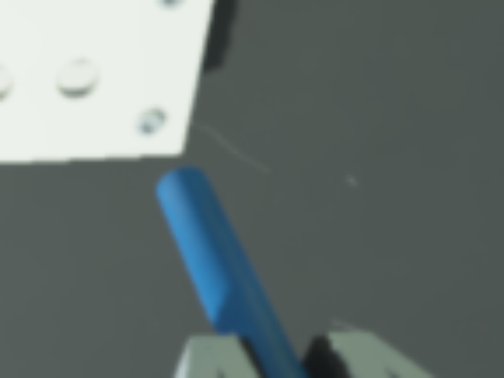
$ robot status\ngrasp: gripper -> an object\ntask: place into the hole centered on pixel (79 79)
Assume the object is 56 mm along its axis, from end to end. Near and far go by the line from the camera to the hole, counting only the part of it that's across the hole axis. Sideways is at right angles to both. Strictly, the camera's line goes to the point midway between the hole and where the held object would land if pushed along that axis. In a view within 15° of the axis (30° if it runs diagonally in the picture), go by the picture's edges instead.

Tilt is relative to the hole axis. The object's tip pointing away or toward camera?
toward
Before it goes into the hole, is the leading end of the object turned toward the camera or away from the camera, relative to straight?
toward
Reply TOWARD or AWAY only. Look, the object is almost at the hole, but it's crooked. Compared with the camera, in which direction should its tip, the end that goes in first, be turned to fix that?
AWAY
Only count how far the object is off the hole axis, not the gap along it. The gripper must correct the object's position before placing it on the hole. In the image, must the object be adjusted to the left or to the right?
To the left
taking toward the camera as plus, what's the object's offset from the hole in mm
-5.7 mm
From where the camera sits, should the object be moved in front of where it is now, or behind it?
in front
